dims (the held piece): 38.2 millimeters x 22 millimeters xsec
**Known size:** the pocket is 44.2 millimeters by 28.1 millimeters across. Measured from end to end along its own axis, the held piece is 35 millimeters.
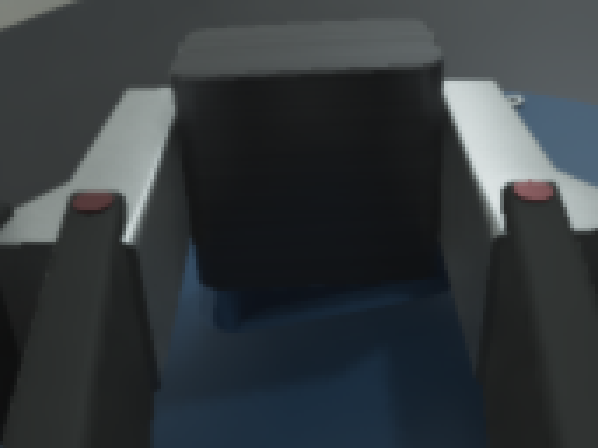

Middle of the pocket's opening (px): (333, 261)
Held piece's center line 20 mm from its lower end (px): (311, 139)
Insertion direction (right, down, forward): [0.20, 0.87, 0.45]
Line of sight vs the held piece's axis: 57°
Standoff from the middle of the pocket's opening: 7.9 mm
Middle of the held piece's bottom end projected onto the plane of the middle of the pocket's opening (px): (326, 288)
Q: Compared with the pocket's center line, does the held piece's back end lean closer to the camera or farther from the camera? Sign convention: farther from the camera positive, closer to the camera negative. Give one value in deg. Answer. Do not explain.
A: -2
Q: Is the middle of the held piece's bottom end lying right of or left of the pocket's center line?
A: Left
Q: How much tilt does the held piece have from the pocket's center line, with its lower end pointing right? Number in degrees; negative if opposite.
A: -9
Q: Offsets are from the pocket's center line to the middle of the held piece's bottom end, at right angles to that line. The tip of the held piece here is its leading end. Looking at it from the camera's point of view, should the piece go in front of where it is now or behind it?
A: behind
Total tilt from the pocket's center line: 9°
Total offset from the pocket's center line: 8.1 mm
